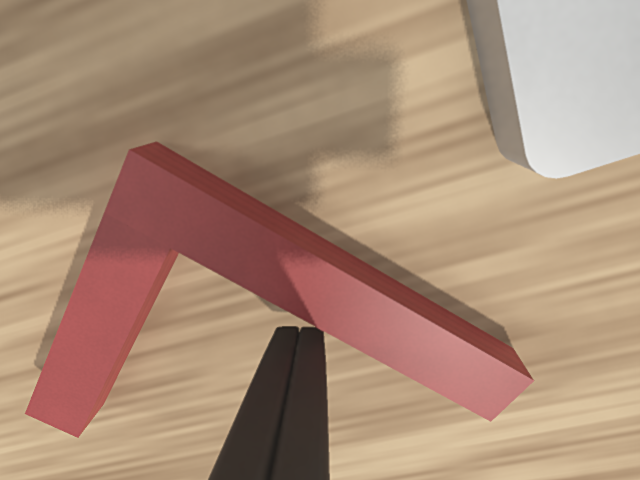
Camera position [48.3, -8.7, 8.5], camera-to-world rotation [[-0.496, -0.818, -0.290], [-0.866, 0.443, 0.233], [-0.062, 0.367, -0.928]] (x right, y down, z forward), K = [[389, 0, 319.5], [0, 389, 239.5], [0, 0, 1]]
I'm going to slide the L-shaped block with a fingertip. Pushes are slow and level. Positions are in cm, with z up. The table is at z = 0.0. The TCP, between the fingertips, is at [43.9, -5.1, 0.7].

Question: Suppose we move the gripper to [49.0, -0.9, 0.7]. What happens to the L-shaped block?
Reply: It slides along with almost no turn.

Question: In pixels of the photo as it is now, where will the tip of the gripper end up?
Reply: [31, 237]

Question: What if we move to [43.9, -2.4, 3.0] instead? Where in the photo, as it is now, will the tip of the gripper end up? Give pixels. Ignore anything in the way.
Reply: [172, 452]

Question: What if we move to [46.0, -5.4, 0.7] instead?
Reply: [264, 257]

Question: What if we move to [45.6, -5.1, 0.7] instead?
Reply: [263, 279]

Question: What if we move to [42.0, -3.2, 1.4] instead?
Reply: [272, 436]
